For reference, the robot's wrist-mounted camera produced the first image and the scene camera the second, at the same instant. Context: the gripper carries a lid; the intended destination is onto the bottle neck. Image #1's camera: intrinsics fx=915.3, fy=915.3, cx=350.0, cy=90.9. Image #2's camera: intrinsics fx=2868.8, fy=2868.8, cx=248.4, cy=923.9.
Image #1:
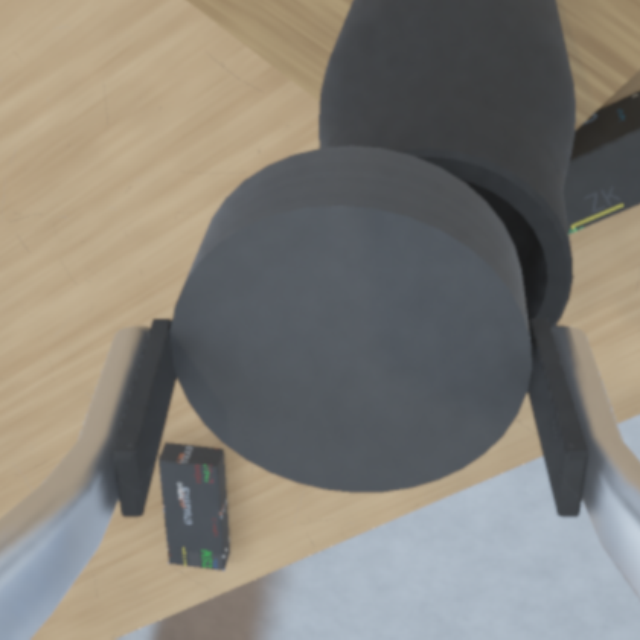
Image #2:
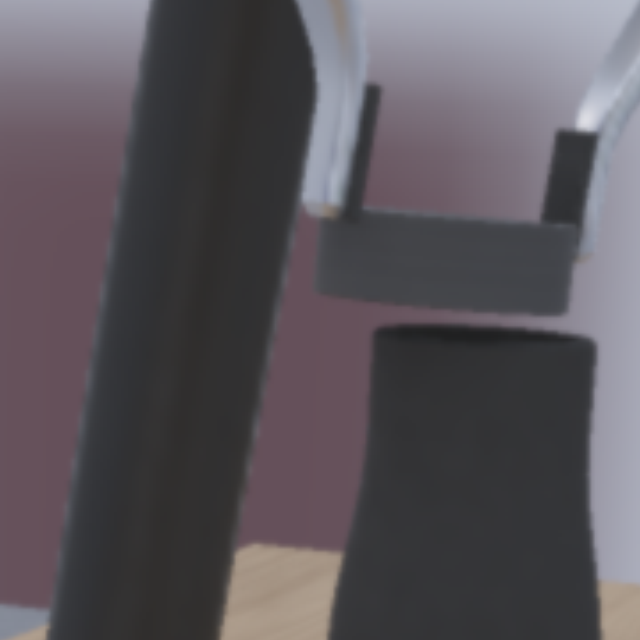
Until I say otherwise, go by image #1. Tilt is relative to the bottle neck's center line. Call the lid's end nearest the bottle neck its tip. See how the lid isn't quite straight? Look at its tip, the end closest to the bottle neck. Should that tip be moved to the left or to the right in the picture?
Right
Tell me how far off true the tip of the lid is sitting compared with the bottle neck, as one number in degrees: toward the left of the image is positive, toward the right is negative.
2.6°
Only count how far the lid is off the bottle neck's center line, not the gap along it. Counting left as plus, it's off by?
9 mm
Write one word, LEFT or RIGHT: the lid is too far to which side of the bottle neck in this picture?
LEFT
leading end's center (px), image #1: (357, 288)
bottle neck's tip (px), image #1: (430, 275)
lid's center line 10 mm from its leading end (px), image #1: (350, 340)
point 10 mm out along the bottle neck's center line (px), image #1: (426, 323)
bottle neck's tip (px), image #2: (485, 333)
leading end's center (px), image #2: (439, 302)
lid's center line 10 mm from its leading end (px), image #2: (446, 239)
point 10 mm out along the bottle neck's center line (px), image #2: (489, 271)
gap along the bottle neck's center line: 0.5 cm
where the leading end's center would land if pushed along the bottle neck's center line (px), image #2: (438, 334)
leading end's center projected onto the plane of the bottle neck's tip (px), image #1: (362, 265)
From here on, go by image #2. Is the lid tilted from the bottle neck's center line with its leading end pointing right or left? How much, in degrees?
left, 2.1°
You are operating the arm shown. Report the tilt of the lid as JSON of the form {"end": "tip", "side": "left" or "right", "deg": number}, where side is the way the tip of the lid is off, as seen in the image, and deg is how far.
{"end": "tip", "side": "left", "deg": 2.1}
